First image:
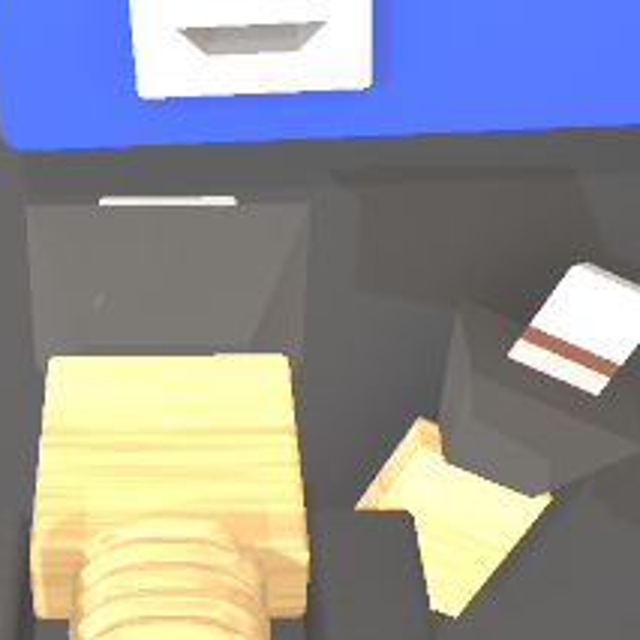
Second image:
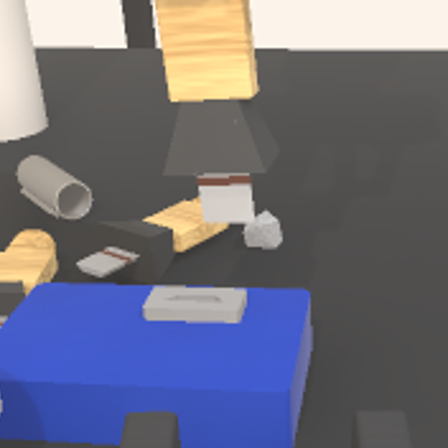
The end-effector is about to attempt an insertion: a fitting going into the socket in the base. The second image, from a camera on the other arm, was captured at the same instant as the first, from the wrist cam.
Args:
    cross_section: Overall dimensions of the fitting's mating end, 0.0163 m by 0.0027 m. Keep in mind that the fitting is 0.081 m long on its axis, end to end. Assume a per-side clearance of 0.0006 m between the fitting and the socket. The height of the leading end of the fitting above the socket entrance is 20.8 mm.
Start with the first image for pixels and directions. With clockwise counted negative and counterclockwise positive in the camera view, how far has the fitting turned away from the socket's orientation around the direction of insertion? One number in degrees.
-4°
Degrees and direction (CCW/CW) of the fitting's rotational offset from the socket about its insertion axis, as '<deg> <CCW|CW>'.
4 CW
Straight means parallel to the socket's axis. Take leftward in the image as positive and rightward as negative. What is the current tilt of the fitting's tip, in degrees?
3°
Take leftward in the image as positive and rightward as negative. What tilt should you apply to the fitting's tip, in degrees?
-3°
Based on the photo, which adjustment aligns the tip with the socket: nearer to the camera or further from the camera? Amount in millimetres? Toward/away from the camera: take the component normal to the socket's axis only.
nearer, 13 mm
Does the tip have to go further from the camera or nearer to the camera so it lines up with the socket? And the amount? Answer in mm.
nearer, 13 mm
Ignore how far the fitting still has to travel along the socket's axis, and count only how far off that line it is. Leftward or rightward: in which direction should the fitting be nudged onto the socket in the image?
Rightward
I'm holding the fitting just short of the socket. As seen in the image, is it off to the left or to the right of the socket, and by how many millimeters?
To the left, 9 mm
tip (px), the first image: (167, 206)
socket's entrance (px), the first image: (251, 39)
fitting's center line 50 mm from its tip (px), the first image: (168, 465)
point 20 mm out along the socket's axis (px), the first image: (249, 110)
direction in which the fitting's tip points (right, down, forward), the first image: [0.00, -0.60, 0.80]
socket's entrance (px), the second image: (195, 298)
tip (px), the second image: (230, 220)
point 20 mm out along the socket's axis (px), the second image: (189, 238)
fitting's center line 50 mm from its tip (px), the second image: (208, 49)
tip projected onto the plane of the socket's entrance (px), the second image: (234, 282)
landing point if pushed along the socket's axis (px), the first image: (176, 127)
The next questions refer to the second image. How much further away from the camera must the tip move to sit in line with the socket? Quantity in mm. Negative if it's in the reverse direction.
-9
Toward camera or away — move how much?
9 mm toward the camera.
